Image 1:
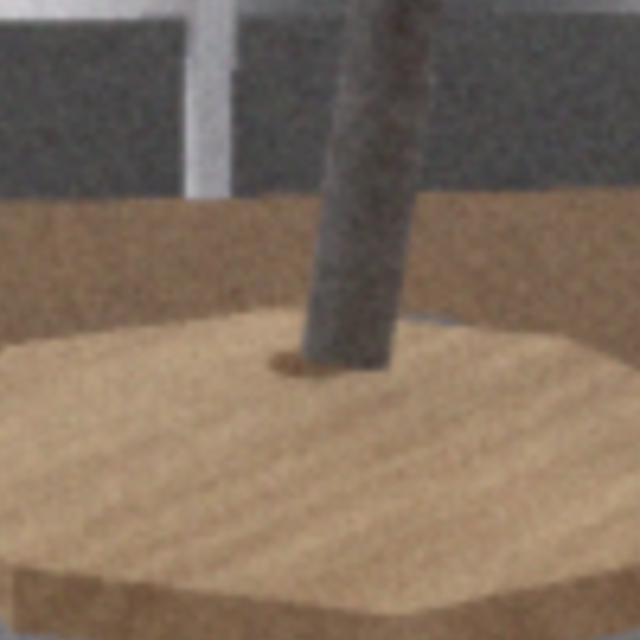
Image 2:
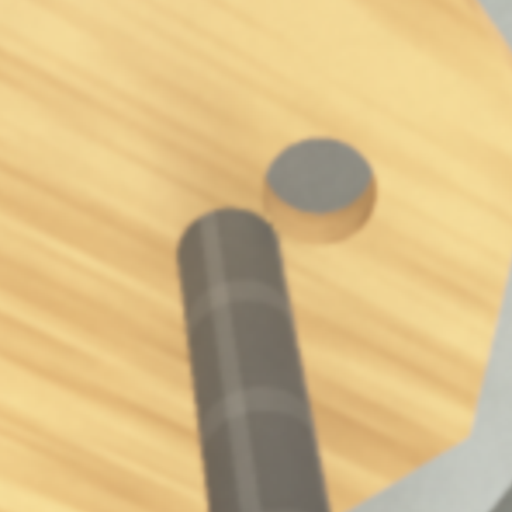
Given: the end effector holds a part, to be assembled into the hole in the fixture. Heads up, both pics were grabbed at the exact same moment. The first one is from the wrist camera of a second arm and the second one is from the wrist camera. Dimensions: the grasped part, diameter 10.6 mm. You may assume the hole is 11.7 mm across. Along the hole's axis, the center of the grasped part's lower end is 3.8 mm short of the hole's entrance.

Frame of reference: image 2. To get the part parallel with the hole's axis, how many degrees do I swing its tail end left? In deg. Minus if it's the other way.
7
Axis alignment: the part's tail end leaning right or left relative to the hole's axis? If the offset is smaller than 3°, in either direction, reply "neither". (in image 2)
Right
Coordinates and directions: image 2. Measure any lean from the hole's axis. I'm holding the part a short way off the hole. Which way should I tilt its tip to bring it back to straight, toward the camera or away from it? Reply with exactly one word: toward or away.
away
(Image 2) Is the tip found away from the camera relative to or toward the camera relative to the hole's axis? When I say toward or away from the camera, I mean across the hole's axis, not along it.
Away
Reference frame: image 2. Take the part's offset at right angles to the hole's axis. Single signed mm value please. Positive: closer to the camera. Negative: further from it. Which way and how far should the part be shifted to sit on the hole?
4.9
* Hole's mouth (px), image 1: [314, 364]
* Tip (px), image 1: [344, 359]
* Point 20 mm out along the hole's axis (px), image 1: [318, 202]
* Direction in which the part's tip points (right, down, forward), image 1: [-0.14, 0.98, 0.16]
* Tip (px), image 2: [228, 253]
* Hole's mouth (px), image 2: [319, 192]
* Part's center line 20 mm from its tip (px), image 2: [248, 379]
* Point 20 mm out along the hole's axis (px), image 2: [322, 294]
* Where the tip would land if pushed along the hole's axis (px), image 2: [229, 235]
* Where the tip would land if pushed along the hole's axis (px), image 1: [343, 390]
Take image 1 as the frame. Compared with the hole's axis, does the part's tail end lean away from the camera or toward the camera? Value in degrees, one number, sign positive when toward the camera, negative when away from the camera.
-6
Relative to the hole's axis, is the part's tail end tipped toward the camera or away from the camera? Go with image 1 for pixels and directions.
Away
